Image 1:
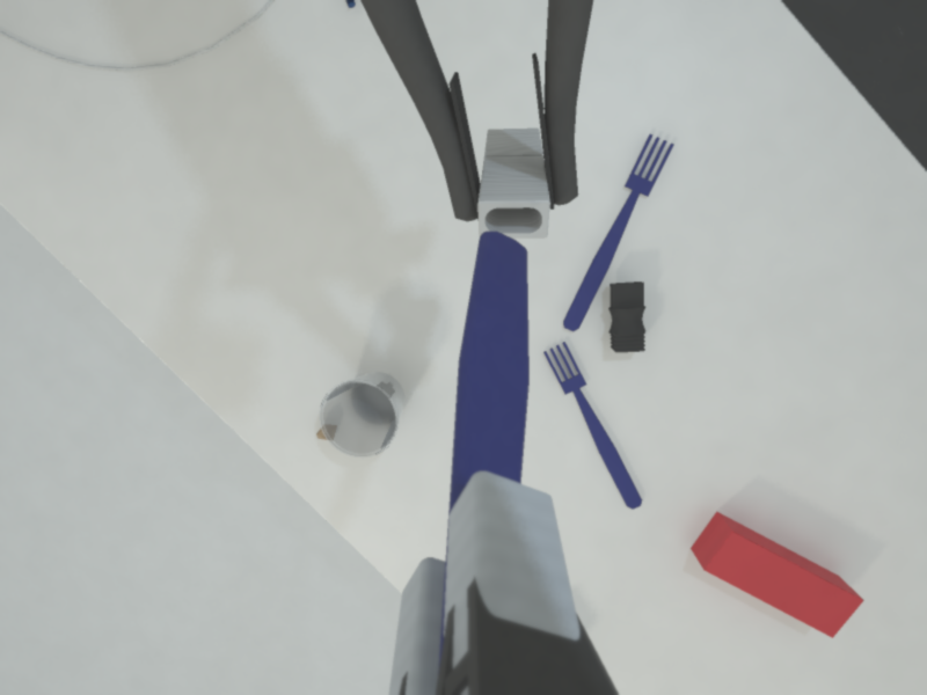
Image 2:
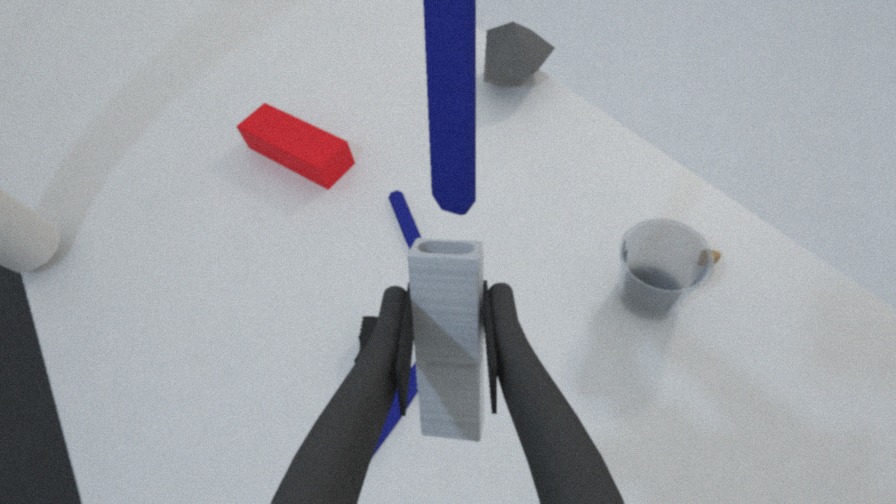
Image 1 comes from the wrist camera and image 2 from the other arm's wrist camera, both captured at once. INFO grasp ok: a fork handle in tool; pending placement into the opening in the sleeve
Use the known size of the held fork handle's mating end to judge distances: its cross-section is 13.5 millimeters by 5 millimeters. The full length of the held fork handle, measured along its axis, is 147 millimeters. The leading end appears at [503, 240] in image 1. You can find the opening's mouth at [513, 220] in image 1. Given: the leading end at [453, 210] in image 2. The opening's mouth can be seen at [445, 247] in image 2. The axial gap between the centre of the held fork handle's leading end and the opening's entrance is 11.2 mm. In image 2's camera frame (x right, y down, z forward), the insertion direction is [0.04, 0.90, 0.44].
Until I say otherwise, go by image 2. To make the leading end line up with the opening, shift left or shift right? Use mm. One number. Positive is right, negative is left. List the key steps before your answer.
Leading end at [453, 210], opening at [445, 247]
Gap along the axis ≈ 11.2 mm
Pushed straight in, it lands at [454, 247]
Its miss has a component of 9.1 px right
Scale that way ≈ 3.55 px/mm
Offset = 9.1 / 3.55 = 2.6 mm
Answer: -2.6
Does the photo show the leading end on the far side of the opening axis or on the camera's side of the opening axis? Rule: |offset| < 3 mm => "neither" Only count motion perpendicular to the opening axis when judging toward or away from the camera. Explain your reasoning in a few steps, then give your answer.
Image 2: leading end at [453, 210], opening at [445, 247]
Image 1: leading end at [503, 240], opening at [513, 220]
Let g be the gap along the axis, d the offset away from image 2's camera, and s the offset to the right in image 2
s ≈ 2.6 mm
In image 2 it looks 9.9 mm out along the axis: 0.9 g + 0.44 d = 9.9
In image 1 it looks 4.9 mm out along the axis: 0.43 g + 0.89 d + 0.15 s = 4.9
Solving: g = 11.2 mm, d = -0.3 mm
Answer: neither
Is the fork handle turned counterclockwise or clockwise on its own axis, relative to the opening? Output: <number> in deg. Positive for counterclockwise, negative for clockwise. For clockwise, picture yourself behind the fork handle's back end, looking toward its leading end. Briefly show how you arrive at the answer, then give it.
Across its leading end, its midline runs from [441, 207] to [465, 214]
Matched to the opening, that would run from [439, 209] to [468, 211]
So it's rolled about 26° clockwise
Answer: -26
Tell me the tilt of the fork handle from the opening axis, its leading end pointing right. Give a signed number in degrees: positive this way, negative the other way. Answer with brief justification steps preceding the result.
Leading end at [453, 210]
30 mm back along its center line: [451, 98]
If it were straight, that would be at [449, 97]
The difference has a component of 1.2 px right
At about 4.08 px/mm, that's 1.2 / 4.08 = 0.3 mm
Its back end leans asin(0.3 / 30) = 1° that way, so its leading end points left
Answer: -1
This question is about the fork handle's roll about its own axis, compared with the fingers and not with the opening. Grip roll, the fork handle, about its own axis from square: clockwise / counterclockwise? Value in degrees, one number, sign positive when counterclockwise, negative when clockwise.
0
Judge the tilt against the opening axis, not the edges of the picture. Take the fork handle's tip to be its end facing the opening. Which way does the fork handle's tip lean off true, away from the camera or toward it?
Away
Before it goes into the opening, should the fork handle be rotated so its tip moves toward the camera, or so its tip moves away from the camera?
It should be rotated so its tip moves toward the camera.
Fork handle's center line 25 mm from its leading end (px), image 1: [500, 287]
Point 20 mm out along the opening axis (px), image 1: [513, 256]
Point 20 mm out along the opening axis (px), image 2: [442, 179]
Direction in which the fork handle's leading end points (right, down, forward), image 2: [0.03, 0.87, 0.49]
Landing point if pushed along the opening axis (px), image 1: [504, 221]
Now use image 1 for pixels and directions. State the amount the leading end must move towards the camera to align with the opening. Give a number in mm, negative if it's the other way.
0.1
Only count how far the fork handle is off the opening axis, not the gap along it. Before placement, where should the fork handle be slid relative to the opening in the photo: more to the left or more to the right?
It should be slid more to the right.
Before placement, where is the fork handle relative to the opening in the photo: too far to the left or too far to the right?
It's too far to the left.
